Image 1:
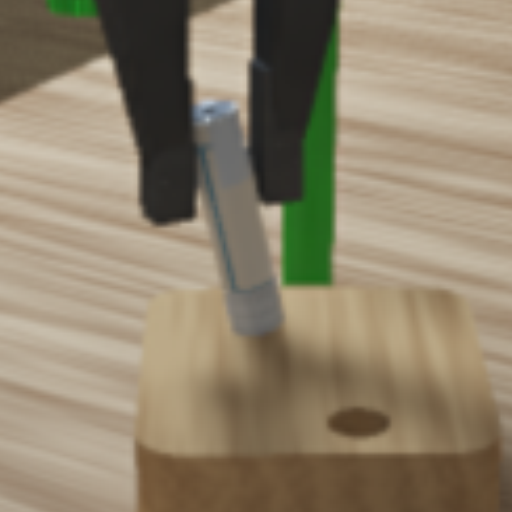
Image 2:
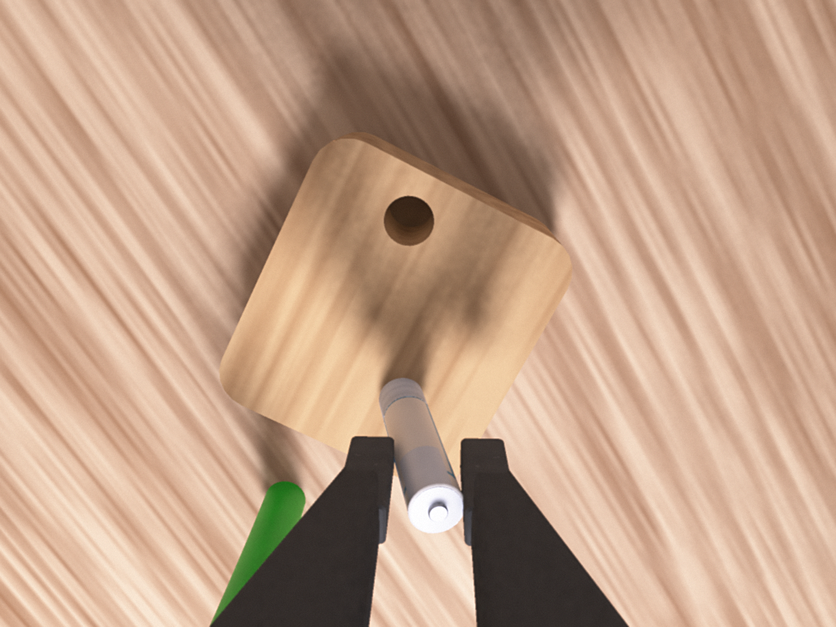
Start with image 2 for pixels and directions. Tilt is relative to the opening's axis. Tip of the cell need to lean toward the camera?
No

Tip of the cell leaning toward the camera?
Yes

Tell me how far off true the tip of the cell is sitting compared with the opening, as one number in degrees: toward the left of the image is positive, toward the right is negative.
11°

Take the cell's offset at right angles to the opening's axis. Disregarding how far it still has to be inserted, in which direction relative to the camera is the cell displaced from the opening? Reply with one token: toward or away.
away

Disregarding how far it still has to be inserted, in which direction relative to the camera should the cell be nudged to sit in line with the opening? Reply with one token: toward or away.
toward

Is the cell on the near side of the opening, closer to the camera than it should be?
No
